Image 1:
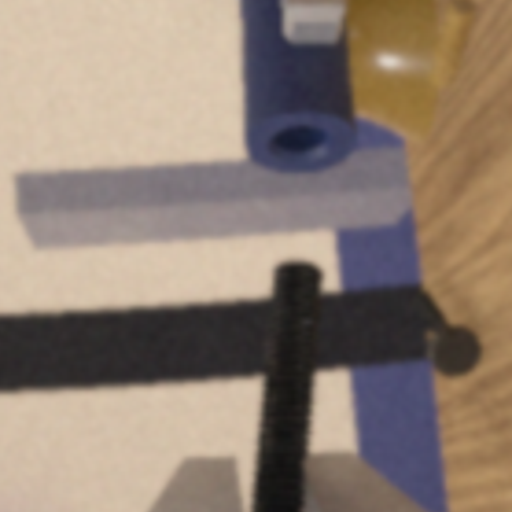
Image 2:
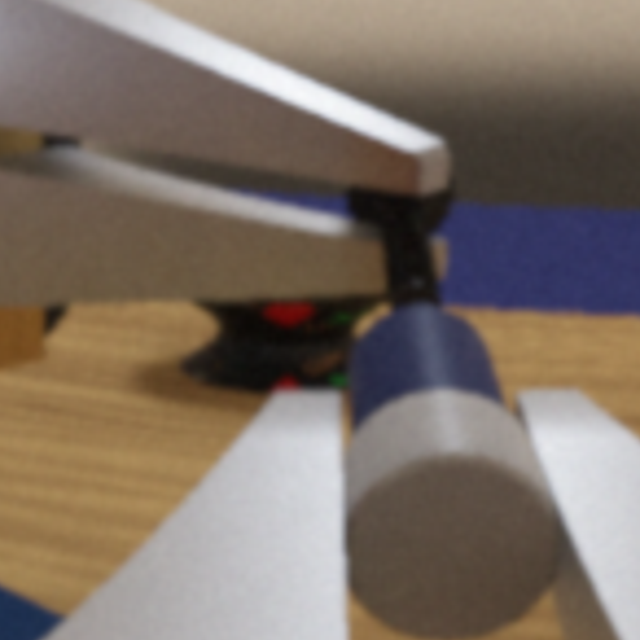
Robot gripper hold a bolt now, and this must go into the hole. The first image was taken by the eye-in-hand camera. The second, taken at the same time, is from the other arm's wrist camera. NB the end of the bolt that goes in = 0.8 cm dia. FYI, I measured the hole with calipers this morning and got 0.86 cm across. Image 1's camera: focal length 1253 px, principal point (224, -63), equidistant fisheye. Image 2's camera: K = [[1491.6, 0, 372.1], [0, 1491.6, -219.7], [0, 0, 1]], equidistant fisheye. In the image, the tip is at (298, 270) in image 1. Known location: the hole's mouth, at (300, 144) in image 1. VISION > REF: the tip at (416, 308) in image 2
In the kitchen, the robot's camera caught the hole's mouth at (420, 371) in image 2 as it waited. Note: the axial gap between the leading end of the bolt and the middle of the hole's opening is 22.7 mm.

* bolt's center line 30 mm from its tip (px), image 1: (282, 454)
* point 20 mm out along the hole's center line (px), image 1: (307, 252)
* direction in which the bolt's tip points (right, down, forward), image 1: [0.10, -0.73, 0.68]
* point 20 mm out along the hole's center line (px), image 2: (412, 323)
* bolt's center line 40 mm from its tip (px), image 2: (402, 210)
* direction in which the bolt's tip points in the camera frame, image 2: [0.03, 0.08, -1.00]
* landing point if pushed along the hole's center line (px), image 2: (425, 361)
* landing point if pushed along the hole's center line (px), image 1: (292, 146)
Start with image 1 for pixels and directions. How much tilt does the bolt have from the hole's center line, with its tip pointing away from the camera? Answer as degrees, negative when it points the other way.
+1
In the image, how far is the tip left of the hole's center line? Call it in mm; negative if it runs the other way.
+1.5
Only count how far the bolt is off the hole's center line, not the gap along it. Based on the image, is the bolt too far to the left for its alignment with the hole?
Yes
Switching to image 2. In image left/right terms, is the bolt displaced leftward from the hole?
No
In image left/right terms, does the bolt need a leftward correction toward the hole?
Yes
